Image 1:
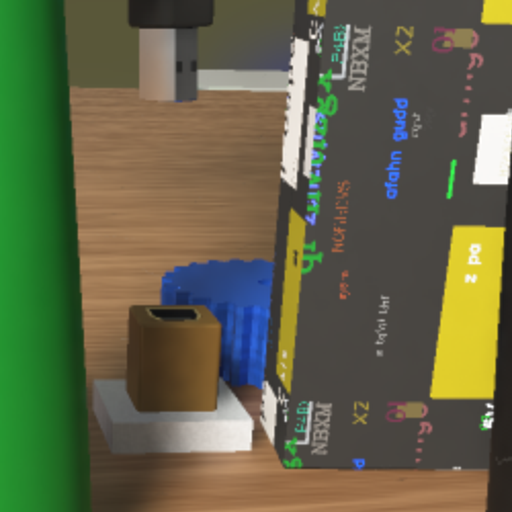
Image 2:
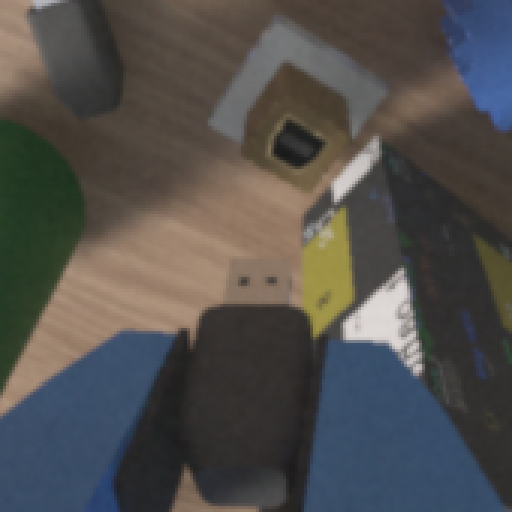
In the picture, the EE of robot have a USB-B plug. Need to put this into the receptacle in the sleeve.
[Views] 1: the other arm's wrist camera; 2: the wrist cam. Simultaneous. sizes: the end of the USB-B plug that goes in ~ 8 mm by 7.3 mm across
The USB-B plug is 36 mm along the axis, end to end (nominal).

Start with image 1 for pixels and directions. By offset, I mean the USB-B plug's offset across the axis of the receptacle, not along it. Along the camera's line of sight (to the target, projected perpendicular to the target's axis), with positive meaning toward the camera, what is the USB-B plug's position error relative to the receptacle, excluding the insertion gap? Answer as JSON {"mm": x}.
{"mm": 3.6}

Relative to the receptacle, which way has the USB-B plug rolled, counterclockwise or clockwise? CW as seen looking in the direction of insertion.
counterclockwise

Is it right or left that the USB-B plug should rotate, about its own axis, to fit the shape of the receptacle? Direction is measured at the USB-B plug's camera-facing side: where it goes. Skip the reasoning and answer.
left

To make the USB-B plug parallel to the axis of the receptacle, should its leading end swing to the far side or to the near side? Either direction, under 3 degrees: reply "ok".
ok

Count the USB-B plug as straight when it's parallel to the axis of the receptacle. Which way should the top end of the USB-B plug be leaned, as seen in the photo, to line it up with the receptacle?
Right
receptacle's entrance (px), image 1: x=174, y=314
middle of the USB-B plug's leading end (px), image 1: x=170, y=100
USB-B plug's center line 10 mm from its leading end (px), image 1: x=170, y=38
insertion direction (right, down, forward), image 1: [-0.04, 0.92, 0.39]
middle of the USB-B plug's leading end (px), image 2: x=262, y=279
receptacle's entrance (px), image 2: x=296, y=146
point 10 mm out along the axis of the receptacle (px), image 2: x=295, y=173
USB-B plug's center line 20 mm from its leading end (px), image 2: x=251, y=378
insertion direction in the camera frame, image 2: [-0.10, -0.56, 0.82]
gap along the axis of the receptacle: 38.7 mm
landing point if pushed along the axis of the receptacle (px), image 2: x=271, y=149
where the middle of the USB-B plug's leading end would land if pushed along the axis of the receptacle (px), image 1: x=159, y=319
